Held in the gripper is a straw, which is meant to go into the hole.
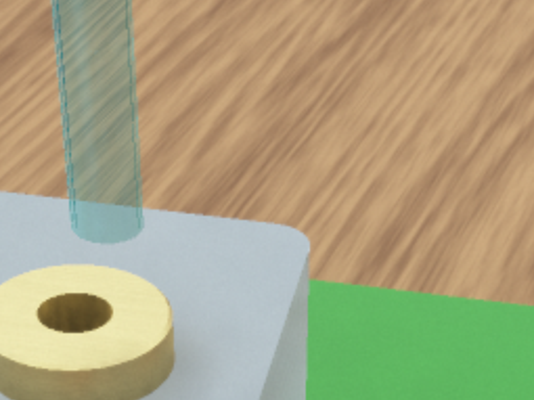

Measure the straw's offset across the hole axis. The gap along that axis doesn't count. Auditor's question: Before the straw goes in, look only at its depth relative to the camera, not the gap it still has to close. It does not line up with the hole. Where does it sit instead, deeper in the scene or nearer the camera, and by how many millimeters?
Nearer the camera, 1.7 mm
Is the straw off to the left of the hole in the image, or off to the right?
It's off to the right.
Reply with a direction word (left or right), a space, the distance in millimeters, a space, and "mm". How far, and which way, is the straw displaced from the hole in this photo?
right 3.9 mm
